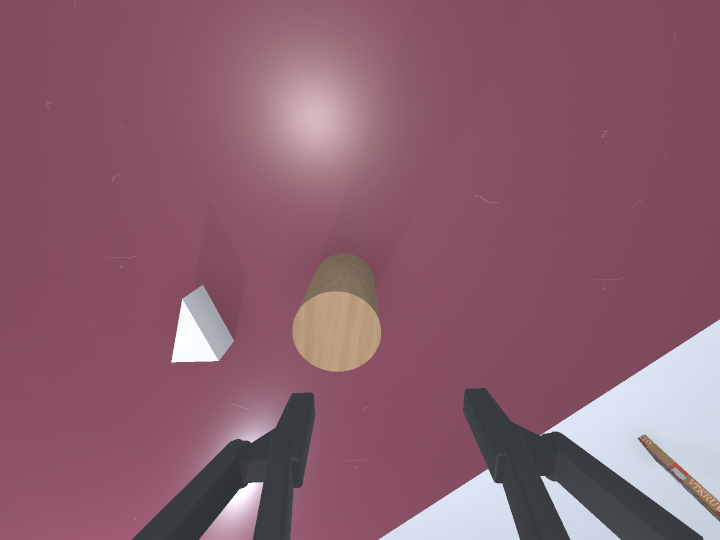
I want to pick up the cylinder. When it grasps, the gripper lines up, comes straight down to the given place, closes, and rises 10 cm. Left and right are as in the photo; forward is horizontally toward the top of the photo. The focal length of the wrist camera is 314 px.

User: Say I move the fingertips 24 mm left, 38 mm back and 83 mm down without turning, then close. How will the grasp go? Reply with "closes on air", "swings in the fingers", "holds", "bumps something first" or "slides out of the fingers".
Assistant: closes on air

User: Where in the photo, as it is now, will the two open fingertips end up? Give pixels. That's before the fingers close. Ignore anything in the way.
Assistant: (298, 368) and (388, 366)
